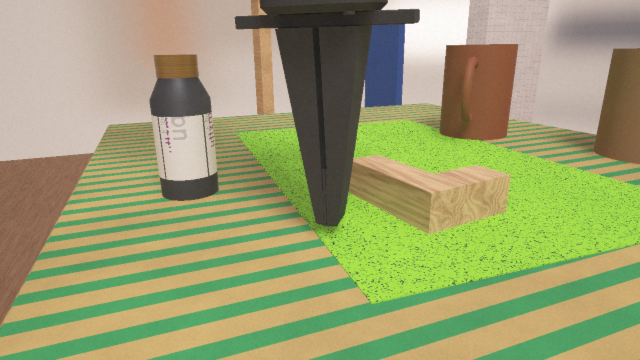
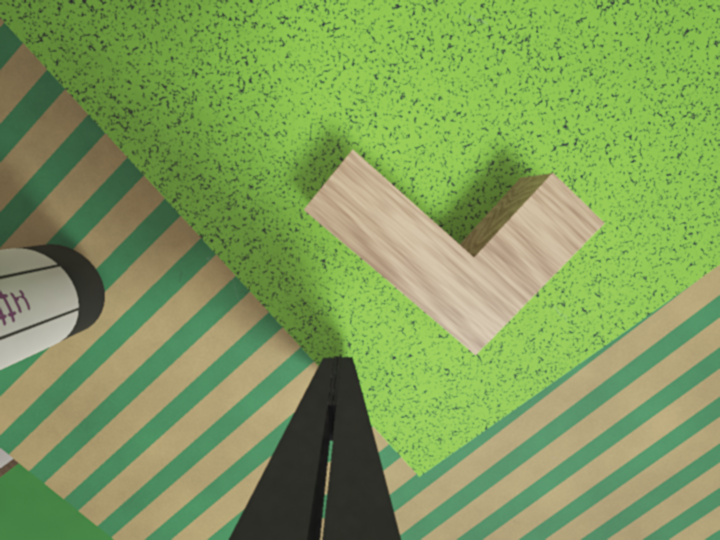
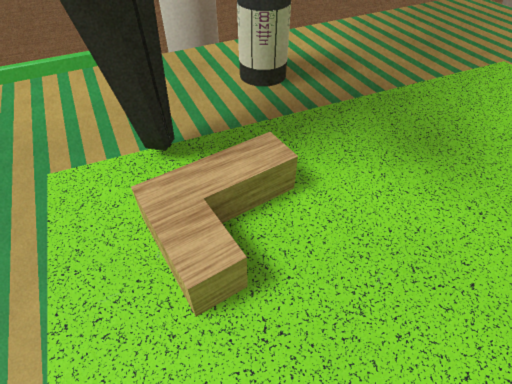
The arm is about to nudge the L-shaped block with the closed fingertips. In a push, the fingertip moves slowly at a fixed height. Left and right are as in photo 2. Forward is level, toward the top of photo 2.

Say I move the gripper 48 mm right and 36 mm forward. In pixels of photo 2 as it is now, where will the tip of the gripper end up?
(453, 289)

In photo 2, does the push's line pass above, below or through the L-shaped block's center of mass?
Below it

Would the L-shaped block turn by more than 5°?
Yes
